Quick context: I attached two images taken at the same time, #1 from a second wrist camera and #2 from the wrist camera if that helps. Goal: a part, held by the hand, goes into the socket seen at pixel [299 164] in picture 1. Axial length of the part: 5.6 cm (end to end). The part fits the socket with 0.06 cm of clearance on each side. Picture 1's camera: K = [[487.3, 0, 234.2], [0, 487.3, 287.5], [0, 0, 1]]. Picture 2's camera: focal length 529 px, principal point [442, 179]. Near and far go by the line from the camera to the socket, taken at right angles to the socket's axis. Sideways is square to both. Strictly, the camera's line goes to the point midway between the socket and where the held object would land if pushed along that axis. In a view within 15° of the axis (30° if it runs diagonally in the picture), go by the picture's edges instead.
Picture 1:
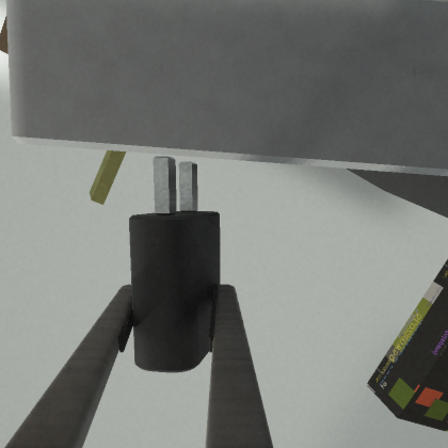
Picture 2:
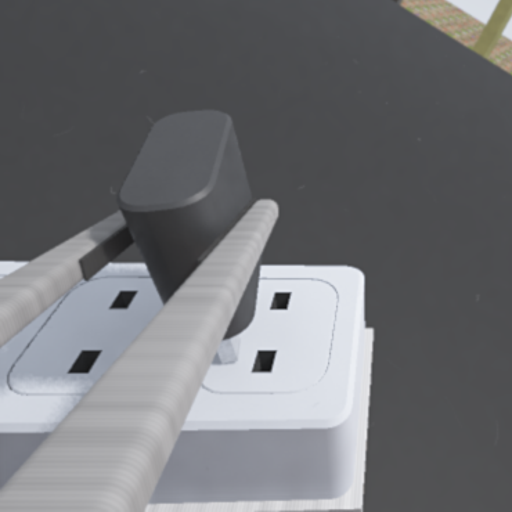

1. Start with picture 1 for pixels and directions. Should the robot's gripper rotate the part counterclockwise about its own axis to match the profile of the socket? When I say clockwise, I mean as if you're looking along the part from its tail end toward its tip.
no

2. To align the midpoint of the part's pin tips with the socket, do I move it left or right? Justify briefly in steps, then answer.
Tip at [177, 159], socket at [299, 164]
Gap along the axis ≈ 1.2 mm
Pushed straight in, it lands at [177, 155]
Its miss has a component of 122.8 px left
Scale that way ≈ 3.58 px/mm
Offset = 122.8 / 3.58 = 34.3 mm
=> right

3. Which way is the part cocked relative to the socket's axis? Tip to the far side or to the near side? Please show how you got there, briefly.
Tip at [177, 159]
50 mm back along its center line: [180, 330]
If it were straight, that would be at [170, 326]
The difference has a component of 3.9 px to the near side
At about 1.16 px/mm, that's 3.9 / 1.16 = 3.4 mm
Its tail end leans asin(3.4 / 50) = 4° that way, so its tip points to the far side
=> far side

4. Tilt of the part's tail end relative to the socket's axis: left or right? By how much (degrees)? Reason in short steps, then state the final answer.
Tip at [177, 159]
50 mm back along its center line: [180, 330]
If it were straight, that would be at [170, 326]
The difference has a component of 12.1 px right
At about 3.27 px/mm, that's 12.1 / 3.27 = 3.7 mm
Its tail end leans asin(3.7 / 50) = 4° that way, so its tip points left
=> right, 4 deg

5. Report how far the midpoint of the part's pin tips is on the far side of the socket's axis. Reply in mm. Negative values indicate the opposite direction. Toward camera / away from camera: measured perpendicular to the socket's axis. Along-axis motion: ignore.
+3.9

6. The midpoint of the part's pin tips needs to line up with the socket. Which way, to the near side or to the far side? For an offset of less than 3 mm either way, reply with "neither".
near side

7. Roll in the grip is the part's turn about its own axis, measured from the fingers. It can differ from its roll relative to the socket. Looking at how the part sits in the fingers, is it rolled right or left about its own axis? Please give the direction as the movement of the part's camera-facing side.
left
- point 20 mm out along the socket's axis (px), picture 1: [292, 236]
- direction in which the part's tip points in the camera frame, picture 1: [0.00, -0.98, -0.19]
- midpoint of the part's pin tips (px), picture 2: [237, 320]
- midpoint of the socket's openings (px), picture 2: [105, 328]
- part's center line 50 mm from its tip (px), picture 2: [187, 175]
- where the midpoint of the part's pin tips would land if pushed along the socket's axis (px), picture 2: [237, 323]

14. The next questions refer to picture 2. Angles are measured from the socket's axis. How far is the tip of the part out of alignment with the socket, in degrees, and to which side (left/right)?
6 degrees, right

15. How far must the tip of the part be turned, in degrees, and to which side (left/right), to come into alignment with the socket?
6 degrees, left
